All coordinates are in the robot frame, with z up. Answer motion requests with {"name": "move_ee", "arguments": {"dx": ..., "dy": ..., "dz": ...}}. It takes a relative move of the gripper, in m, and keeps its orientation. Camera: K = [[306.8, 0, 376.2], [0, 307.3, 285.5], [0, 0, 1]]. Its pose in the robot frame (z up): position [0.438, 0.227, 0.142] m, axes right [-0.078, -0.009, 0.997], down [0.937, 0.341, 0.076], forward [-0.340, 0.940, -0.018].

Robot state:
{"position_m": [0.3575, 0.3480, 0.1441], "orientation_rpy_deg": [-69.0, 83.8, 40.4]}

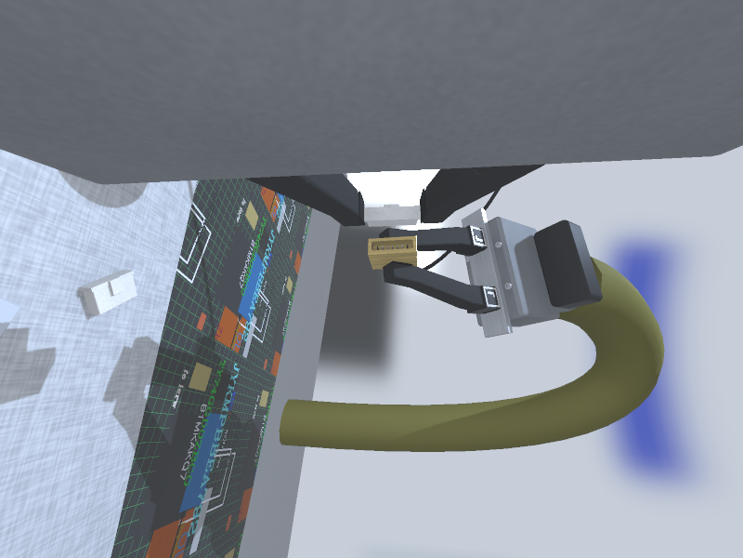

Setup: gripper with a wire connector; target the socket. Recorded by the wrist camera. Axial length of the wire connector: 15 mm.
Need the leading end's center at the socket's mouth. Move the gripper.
{"name": "move_ee", "arguments": {"dx": -0.0021, "dy": 0.0300, "dz": 0.0015}}
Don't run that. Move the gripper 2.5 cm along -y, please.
{"name": "move_ee", "arguments": {"dx": 0.0000, "dy": -0.0250, "dz": 0.0000}}
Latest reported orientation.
[-69.0, 83.8, 40.4]
